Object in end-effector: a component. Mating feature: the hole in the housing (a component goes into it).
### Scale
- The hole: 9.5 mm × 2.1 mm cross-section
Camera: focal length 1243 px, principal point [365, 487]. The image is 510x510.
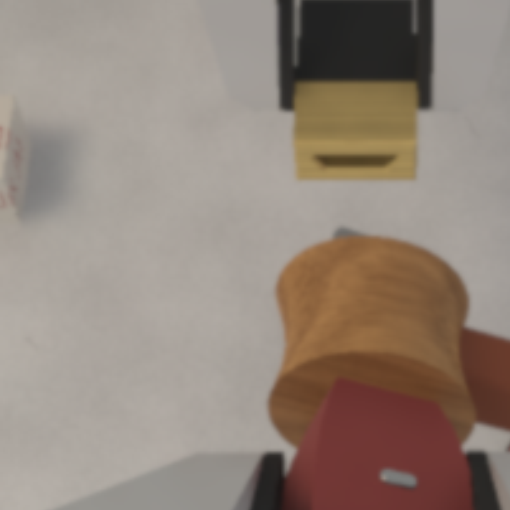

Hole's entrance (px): [355, 162]
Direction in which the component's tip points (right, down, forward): [0.01, -0.81, 0.58]
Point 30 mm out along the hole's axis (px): [353, 380]
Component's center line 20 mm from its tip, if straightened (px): [373, 409]
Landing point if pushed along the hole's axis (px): [373, 106]

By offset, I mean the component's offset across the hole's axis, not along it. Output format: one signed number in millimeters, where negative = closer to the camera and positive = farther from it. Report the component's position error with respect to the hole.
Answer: -9

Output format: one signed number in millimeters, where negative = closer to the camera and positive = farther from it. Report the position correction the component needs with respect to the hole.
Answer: 9

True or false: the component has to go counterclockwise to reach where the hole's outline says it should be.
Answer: True.

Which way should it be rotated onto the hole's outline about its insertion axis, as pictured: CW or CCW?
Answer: CCW

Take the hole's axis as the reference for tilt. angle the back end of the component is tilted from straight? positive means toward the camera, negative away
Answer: +6.9°
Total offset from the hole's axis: 0.9 cm
